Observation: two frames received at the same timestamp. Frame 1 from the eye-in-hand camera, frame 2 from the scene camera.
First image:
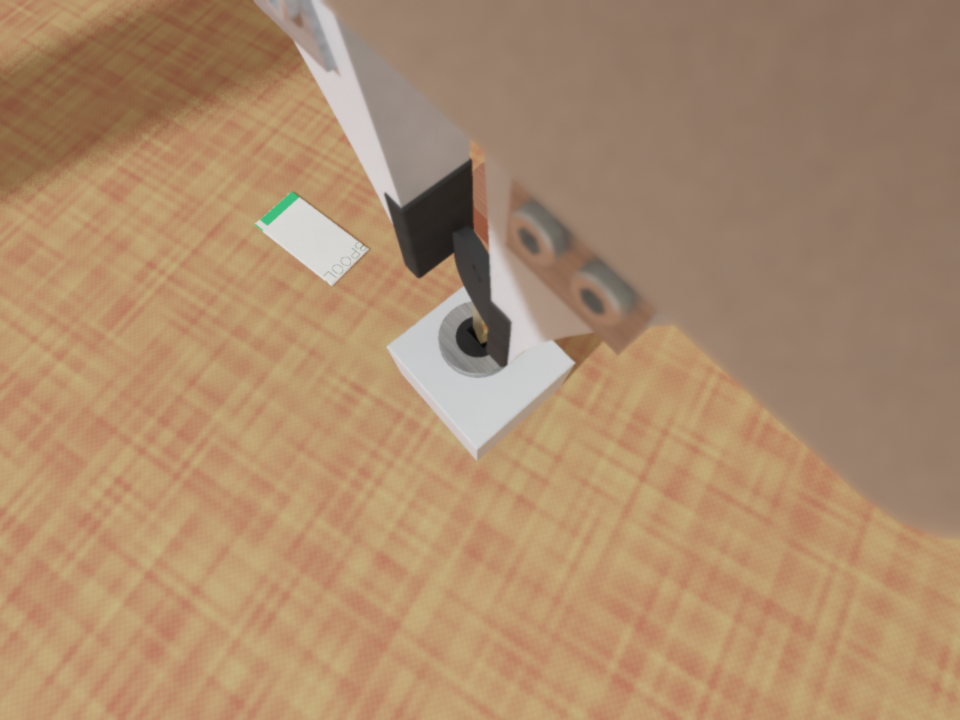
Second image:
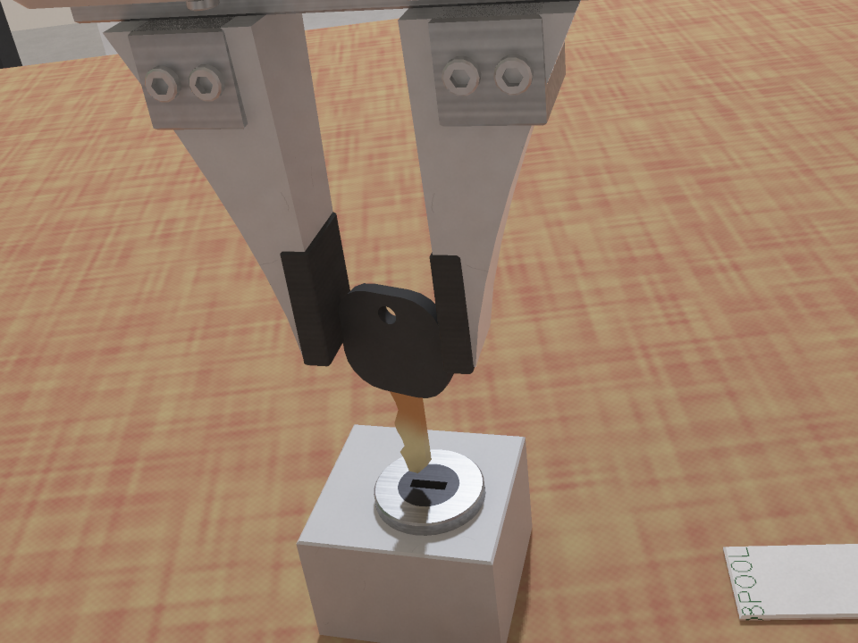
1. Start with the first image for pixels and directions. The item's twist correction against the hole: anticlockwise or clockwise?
The twist correction is anticlockwise.
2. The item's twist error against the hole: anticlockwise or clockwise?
The twist error is clockwise.
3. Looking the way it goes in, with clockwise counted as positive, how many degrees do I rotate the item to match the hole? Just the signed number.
-13
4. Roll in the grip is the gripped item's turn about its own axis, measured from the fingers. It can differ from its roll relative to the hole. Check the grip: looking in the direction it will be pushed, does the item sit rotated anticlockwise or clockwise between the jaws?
It sits rotated clockwise between the jaws.
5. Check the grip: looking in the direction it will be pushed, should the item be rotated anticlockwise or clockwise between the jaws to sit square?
It should be rotated anticlockwise between the jaws.
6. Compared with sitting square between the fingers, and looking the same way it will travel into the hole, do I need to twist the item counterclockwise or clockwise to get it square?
counterclockwise
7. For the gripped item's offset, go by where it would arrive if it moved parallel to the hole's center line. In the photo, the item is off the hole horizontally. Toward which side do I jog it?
The left side
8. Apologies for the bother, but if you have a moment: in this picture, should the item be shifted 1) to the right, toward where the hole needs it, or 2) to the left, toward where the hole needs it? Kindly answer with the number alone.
2
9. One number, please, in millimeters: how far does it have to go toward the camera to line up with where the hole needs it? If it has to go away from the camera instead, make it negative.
-2.3 mm
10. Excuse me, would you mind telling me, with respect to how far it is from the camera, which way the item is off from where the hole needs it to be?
Too near the camera
